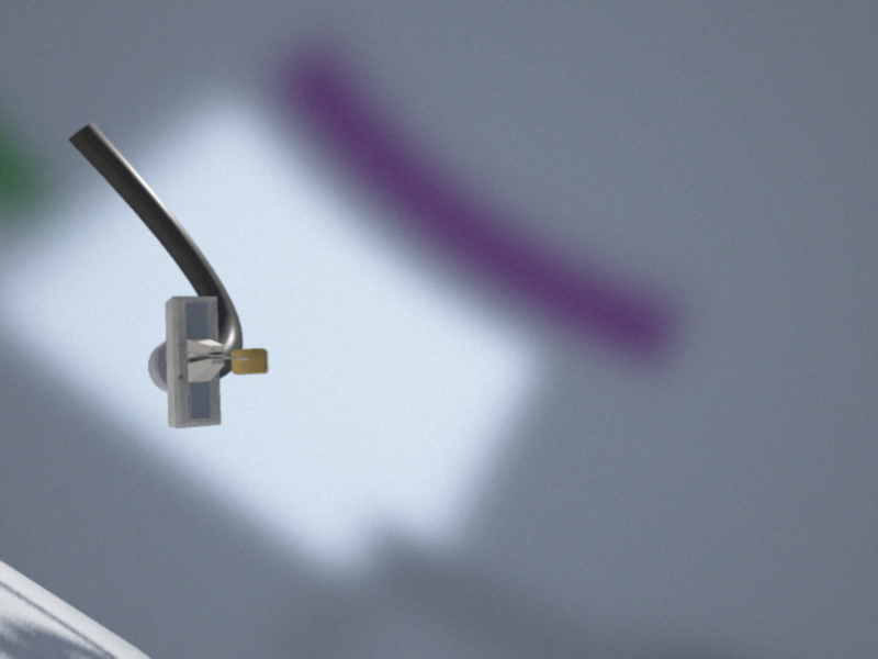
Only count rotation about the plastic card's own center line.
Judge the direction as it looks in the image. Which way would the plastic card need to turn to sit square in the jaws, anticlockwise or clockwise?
Anticlockwise

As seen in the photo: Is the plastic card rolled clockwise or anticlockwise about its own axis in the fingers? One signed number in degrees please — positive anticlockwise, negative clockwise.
-10

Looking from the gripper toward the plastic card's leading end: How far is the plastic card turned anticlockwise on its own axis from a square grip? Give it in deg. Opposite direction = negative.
10

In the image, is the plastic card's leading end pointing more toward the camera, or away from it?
Toward
